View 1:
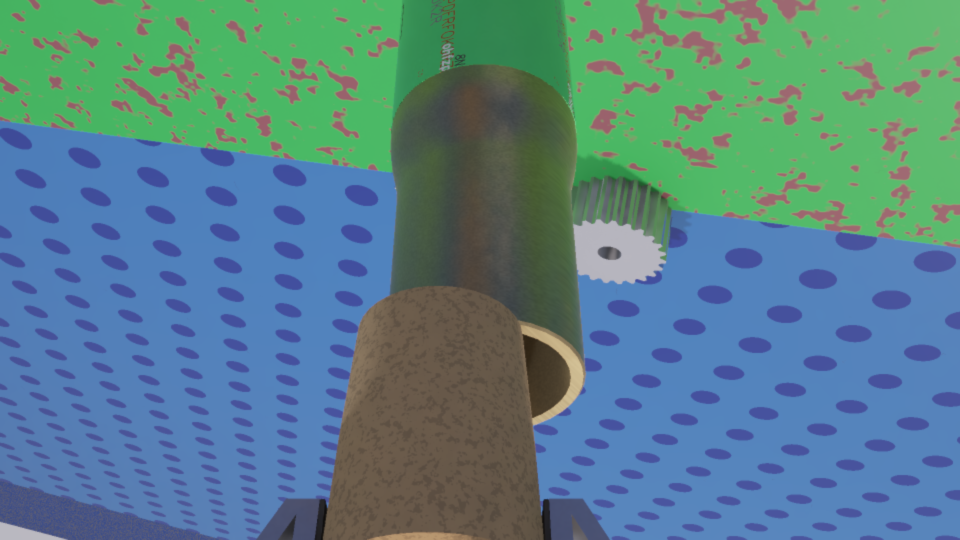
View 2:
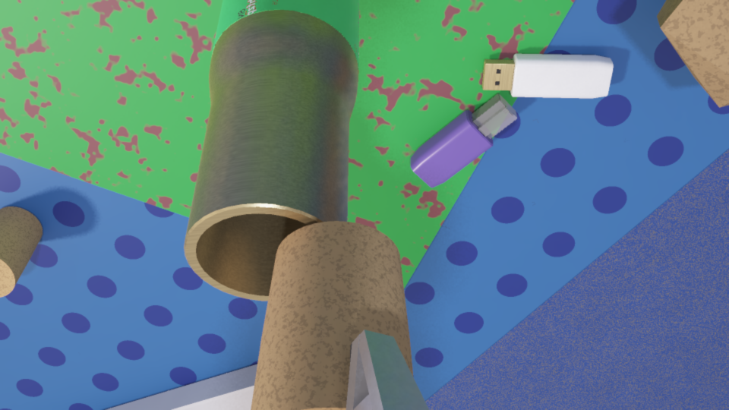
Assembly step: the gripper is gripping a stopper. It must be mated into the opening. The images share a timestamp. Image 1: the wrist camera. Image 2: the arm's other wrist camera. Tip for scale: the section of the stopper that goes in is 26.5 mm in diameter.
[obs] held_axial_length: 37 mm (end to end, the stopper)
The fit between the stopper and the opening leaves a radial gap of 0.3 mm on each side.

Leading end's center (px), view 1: (440, 338)
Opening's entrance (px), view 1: (484, 381)
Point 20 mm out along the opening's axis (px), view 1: (485, 496)
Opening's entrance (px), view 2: (265, 257)
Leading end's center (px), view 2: (338, 260)
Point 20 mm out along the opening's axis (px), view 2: (256, 348)
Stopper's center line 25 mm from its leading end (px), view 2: (335, 377)
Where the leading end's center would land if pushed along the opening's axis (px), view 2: (338, 256)
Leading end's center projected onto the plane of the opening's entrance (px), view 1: (440, 332)
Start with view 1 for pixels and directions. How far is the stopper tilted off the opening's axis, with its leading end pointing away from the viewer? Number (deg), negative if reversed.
0
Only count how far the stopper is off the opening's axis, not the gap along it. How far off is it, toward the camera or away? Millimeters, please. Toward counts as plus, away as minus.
+12.5 mm
